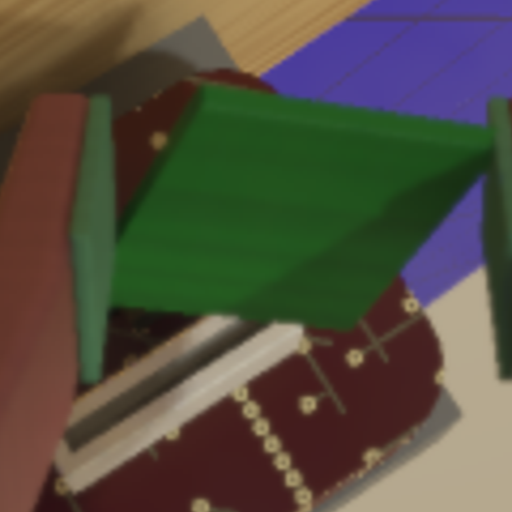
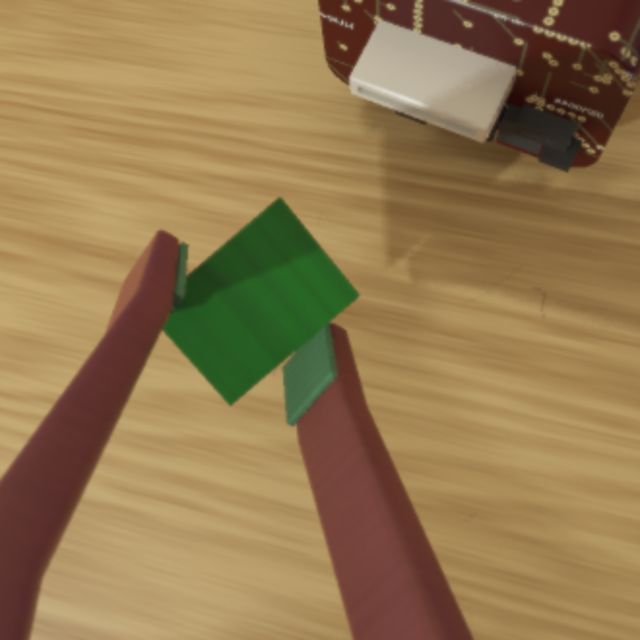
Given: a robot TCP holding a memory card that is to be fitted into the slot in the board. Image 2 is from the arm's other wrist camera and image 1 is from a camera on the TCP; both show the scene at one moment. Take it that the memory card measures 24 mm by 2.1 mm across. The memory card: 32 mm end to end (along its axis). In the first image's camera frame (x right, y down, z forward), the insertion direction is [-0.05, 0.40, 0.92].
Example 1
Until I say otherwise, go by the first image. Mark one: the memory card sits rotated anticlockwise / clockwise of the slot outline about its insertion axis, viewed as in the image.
clockwise
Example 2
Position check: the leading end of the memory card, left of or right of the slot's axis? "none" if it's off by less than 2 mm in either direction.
Right
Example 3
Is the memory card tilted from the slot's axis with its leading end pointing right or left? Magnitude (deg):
18° left
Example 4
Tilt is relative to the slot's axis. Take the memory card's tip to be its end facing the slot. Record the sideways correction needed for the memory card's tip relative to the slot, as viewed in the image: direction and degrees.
Right, 18°
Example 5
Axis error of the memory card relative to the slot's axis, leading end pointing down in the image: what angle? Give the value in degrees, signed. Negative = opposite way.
16
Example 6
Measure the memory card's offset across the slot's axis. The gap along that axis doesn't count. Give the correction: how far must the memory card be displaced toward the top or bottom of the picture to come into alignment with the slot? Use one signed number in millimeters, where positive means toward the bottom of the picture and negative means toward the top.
+1.2 mm
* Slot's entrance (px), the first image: [171, 375]
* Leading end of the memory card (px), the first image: [217, 306]
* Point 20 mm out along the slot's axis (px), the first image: [169, 343]
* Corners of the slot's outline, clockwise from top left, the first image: [59, 432], [267, 299], [280, 319], [72, 454]
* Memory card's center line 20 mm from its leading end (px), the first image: [299, 194]
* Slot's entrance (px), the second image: [416, 111]
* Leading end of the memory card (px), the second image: [320, 246]
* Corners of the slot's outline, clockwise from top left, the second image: [357, 86], [477, 130], [475, 136], [358, 92]
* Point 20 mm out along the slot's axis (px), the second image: [371, 200]
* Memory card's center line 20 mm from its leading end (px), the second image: [237, 317]
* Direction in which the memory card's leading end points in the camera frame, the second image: [0.76, -0.65, 0.00]
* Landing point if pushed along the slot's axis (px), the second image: [395, 100]
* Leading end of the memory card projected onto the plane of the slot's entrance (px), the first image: [214, 363]
